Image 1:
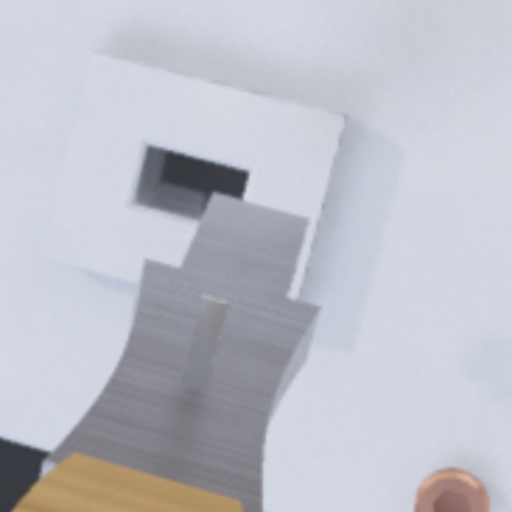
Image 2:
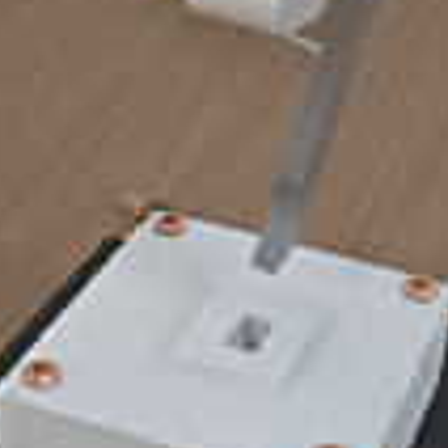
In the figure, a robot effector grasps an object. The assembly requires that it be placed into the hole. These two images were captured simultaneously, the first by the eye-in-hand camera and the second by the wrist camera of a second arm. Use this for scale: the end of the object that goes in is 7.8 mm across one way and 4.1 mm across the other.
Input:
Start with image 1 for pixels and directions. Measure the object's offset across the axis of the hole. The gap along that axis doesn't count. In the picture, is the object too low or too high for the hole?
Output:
It's too low in the picture.
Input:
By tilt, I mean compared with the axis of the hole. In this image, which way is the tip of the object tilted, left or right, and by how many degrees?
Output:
Right, 2 degrees
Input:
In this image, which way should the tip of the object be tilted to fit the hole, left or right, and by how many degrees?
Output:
Left, 2 degrees
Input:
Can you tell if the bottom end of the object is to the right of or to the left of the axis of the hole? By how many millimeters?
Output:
6 mm right
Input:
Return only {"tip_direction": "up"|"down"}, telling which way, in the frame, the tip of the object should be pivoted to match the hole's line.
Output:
{"tip_direction": "down"}
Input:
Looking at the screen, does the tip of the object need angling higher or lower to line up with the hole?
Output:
Lower
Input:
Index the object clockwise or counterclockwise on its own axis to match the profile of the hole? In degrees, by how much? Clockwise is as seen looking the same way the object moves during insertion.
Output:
1° counterclockwise
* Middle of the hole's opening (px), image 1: (190, 188)
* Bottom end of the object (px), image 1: (255, 228)
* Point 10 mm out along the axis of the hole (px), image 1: (176, 201)
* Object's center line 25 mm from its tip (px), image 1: (213, 342)
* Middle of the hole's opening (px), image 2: (249, 331)
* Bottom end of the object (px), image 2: (271, 260)
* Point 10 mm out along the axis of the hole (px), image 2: (253, 278)
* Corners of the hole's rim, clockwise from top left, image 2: (244, 312), (275, 321), (255, 351), (223, 342)
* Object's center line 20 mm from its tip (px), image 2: (306, 154)
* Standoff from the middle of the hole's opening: 10 mm
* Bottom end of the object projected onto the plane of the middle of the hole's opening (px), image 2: (266, 310)
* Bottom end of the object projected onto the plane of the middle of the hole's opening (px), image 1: (266, 213)
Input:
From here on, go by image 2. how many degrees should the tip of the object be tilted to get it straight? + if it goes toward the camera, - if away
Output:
+3°
